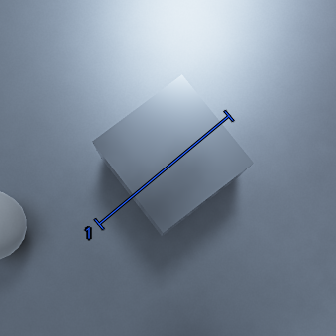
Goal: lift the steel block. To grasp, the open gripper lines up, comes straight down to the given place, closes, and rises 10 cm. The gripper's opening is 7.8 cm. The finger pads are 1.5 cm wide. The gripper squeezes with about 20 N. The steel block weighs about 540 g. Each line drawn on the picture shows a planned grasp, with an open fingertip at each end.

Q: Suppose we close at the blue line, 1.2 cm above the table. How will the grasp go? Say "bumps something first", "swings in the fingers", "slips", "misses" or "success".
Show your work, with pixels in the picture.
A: Open fingertips: (98, 224) and (229, 115)
Way in: clear.
The fingers overlap it by 1.8 cm from their tips.
Width at the pads: 4.7 cm
Once gripped, the pads press on it head-on.
Weight: about 540 g
Center of mass: (171, 160), 0.1 cm horizontally from the middle of where it's gripped
The pads can hold that.
Answer: success
